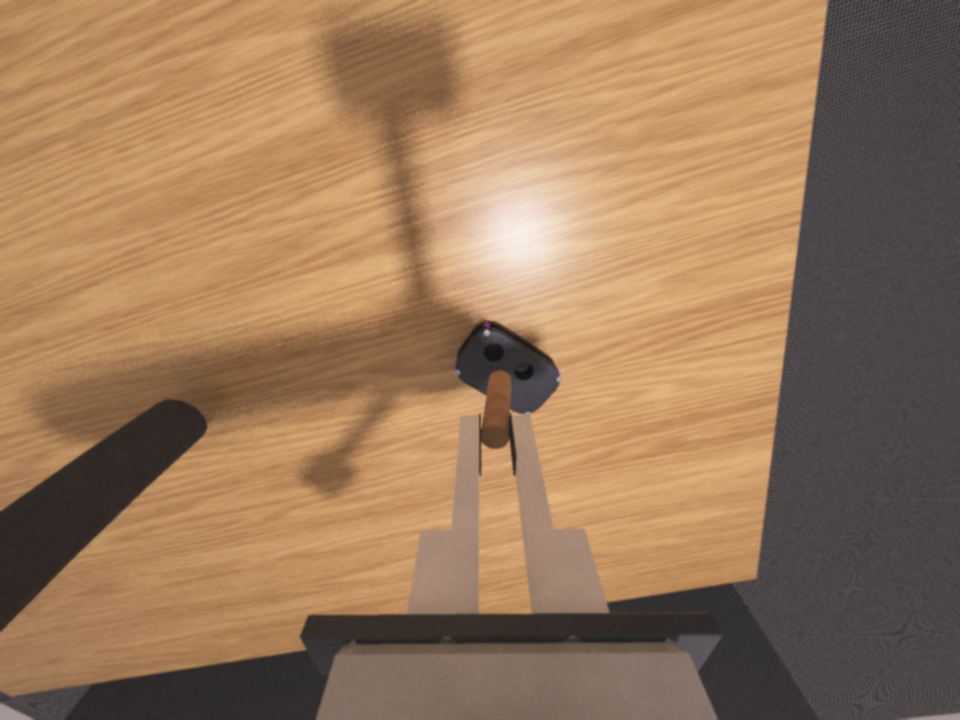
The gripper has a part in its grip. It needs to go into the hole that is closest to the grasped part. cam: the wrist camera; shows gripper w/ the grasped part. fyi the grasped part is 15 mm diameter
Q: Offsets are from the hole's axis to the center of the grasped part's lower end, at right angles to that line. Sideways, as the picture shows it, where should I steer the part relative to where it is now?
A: Further left
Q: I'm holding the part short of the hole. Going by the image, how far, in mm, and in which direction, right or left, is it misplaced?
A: 3 mm, right
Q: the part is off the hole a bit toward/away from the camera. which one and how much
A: away, 4 mm
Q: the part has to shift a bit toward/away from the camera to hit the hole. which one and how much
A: toward, 4 mm
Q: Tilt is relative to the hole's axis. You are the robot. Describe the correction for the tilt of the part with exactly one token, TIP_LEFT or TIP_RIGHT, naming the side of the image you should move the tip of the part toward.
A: TIP_LEFT
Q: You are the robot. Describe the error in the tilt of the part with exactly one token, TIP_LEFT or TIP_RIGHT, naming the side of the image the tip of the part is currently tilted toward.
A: TIP_RIGHT
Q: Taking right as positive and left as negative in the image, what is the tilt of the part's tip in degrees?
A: 6°
